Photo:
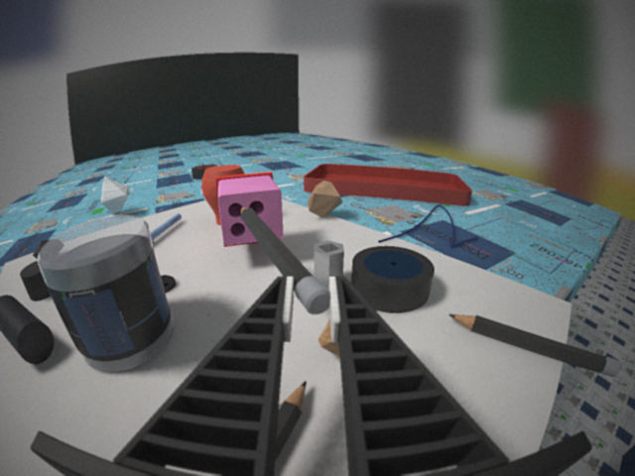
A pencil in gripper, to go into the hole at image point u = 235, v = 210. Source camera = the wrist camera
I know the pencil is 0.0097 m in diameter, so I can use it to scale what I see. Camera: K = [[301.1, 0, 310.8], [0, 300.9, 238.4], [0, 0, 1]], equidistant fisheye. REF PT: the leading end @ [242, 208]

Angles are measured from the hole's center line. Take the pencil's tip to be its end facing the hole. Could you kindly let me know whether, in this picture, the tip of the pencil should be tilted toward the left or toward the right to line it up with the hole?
The tip should be tilted toward the right.

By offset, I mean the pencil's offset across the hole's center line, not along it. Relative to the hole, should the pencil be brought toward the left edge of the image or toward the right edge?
It should be brought toward the left edge.

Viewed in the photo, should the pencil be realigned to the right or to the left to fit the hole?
Left

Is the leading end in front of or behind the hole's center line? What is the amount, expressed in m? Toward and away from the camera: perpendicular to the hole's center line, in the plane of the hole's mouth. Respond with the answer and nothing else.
In front, 0.0025 m

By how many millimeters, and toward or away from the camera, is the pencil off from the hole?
2.5 mm toward the camera.
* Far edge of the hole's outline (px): [237, 217]
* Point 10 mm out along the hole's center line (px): [236, 215]
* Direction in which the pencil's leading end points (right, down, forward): [-0.42, -0.36, 0.83]
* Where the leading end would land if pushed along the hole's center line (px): [241, 205]
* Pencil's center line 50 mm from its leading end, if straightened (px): [249, 239]
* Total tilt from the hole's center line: 9°
